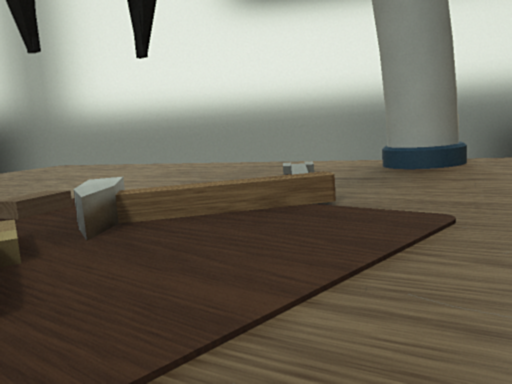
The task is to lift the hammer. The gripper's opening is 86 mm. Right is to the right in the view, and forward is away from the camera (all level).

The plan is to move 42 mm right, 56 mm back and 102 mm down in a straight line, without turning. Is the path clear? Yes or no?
No
